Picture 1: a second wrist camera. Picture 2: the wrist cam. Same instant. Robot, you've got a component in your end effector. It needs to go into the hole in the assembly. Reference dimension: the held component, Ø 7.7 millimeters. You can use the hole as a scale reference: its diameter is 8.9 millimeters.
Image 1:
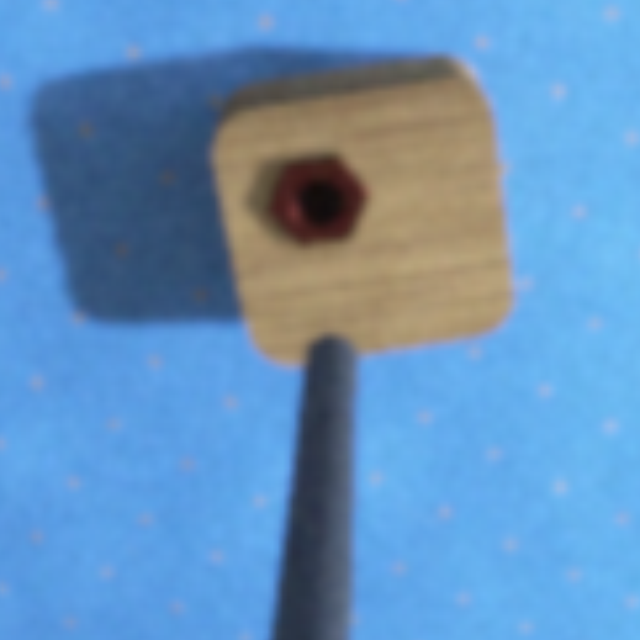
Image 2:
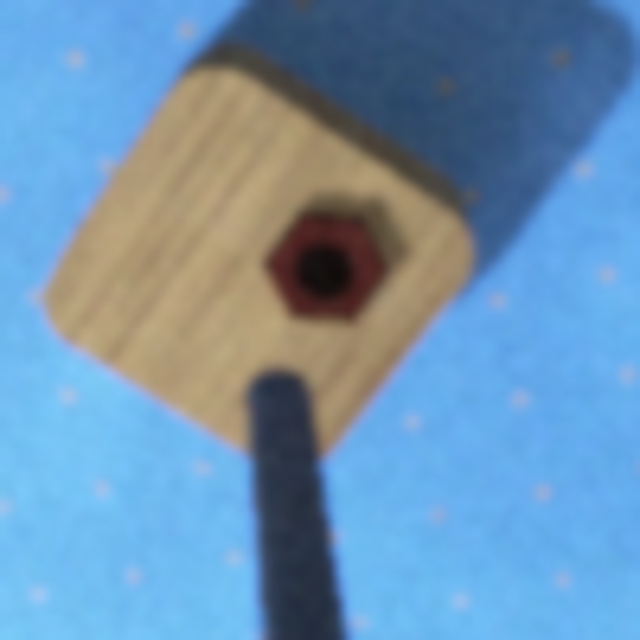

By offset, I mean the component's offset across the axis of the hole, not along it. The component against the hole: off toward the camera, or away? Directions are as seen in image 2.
toward the camera
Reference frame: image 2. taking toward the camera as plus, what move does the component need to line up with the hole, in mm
-2 mm
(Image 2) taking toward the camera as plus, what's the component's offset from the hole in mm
+2 mm
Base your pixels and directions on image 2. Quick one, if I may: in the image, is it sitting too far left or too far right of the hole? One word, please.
left
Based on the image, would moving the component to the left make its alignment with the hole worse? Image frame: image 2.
Yes
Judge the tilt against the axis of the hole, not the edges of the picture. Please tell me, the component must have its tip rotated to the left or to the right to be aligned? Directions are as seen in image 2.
To the right.
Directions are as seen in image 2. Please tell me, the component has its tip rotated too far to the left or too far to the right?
Too far to the left.
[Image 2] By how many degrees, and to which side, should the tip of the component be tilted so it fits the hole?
6° to the right
